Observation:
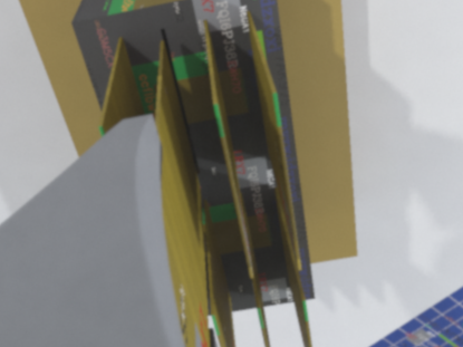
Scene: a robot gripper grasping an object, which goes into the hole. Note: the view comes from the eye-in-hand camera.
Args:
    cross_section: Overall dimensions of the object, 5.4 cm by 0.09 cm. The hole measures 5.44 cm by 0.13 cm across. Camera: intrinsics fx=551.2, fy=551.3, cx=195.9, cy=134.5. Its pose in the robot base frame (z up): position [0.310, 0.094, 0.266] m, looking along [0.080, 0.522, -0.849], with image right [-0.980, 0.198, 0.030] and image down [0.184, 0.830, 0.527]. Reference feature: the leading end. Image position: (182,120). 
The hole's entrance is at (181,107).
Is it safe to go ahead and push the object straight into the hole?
Yes. It's lined up and straight, so slide it straight in.
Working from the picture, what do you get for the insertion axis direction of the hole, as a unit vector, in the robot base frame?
[0.00, 0.00, -1.00]
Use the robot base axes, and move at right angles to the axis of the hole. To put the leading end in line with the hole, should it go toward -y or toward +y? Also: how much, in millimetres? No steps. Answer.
0.0 mm
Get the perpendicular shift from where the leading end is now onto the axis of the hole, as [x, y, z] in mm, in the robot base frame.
[0.1, 0.0, 0.0]
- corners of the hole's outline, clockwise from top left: (161,32), (165,31), (199,171), (196,171)
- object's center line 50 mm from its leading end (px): (183,229)
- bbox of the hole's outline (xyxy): [161, 31, 199, 171]
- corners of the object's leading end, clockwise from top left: (161,45), (164,44), (199,185), (197,185)
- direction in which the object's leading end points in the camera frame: [-0.03, -0.53, 0.85]
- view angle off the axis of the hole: 29 degrees
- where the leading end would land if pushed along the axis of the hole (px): (182,107)
